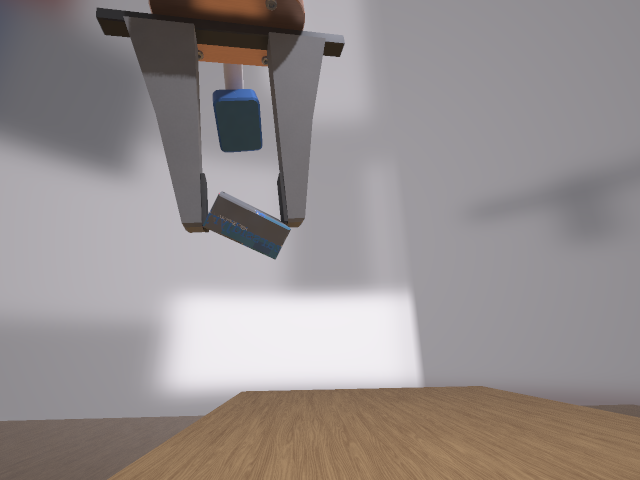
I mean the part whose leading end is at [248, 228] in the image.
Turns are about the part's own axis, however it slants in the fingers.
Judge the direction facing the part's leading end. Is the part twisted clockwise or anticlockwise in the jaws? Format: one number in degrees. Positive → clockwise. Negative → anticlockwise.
29.2
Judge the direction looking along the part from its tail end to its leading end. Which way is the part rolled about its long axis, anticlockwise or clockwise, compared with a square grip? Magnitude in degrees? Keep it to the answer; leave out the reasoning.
29.2° anticlockwise
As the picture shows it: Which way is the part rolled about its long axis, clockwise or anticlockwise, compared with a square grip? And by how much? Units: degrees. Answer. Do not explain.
29.2° clockwise
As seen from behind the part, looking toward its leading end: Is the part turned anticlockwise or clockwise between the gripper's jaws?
Anticlockwise
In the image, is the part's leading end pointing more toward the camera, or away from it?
Toward
